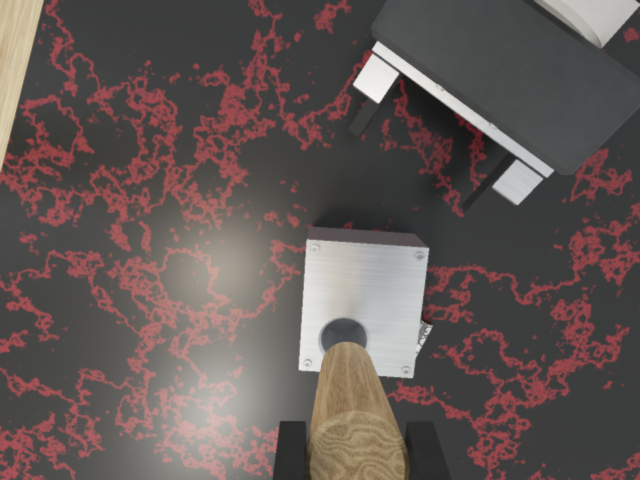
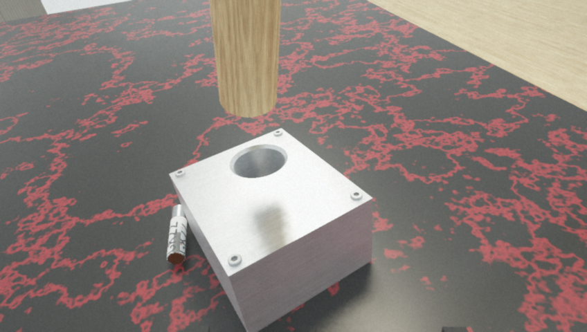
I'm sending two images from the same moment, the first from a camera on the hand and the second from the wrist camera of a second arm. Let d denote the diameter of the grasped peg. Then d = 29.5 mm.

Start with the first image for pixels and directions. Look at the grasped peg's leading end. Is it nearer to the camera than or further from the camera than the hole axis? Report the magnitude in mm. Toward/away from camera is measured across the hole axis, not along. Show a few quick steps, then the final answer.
The first image: tip at (346,367), hole at (344,341)
The second image: tip at (248,100), hole at (258,160)
Let g be the gap along the axis, d the offset away from the first image's camera, and s the offset to the right in the first image
s ≈ 0.3 mm
In the first image it looks 14.7 mm out along the axis: 0.44 g + 0.9 d = 14.7
In the second image it looks 31.5 mm out along the axis: 0.83 g + 0.49 d - 0.27 s = 31.5
Solving: g = 39.9 mm, d = -3.2 mm
Answer: Nearer, 3.2 mm
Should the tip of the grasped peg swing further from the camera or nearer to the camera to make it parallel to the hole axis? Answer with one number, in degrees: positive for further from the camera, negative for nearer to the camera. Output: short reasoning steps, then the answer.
If it were straight, the grasped peg would be seen about 29° from end-on
It's seen about 13° from end-on
Its back end leans 29 - 13 = 16° nearer to the camera, so its tip points further from the camera
Answer: -16
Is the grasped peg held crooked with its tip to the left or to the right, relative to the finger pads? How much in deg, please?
Right, 2°
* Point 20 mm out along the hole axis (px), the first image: (345,355)
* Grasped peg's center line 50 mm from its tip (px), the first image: (349,393)
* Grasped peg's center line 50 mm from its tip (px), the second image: (245,6)
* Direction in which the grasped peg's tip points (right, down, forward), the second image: [-0.07, 0.66, 0.75]
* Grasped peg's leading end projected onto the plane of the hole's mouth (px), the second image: (261,162)
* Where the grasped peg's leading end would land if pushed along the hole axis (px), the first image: (344,337)
